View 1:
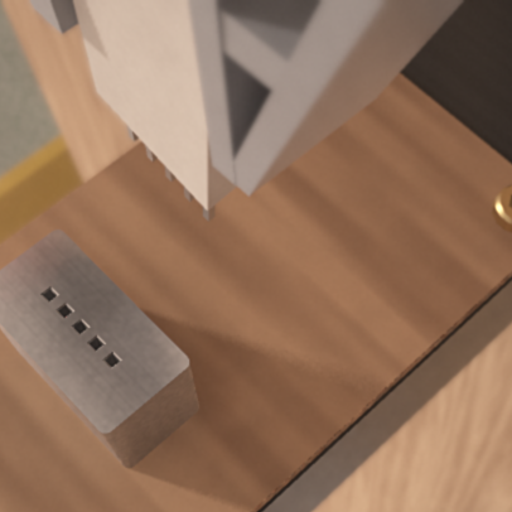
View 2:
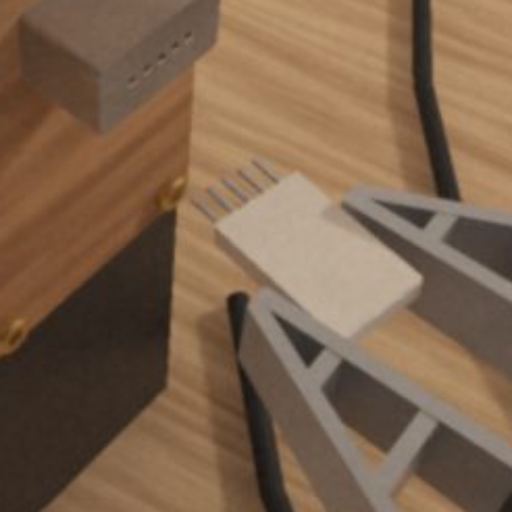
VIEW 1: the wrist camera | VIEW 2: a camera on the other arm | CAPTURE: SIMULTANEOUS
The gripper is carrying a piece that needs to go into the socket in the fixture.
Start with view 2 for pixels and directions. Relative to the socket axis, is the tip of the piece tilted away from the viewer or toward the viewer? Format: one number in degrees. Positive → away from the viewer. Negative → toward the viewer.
+9

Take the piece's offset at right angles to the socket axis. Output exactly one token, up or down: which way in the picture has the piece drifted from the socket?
down

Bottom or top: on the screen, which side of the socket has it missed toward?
bottom

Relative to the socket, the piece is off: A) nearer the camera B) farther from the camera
B

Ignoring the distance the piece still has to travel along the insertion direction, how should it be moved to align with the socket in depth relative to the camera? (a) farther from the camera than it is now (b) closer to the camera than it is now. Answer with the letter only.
b

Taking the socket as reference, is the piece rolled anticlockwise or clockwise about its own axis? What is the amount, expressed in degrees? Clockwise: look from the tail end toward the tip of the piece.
0°

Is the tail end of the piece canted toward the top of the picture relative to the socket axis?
No

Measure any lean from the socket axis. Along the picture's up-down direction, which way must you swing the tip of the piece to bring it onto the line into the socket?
Downward
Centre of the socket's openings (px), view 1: [80, 326]
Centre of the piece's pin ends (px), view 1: [171, 176]
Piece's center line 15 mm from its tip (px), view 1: [160, 66]
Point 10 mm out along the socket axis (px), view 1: [53, 275]
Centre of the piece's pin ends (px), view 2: [224, 178]
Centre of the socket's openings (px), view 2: [161, 58]
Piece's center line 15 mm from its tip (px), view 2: [304, 250]
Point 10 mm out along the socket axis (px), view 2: [225, 100]
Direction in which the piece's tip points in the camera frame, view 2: [-0.65, -0.58, 0.50]
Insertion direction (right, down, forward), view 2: [-0.76, -0.53, 0.37]
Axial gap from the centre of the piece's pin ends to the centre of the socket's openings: 10.9 mm
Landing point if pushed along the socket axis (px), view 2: [159, 133]
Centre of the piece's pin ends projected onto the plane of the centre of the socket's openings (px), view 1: [183, 244]
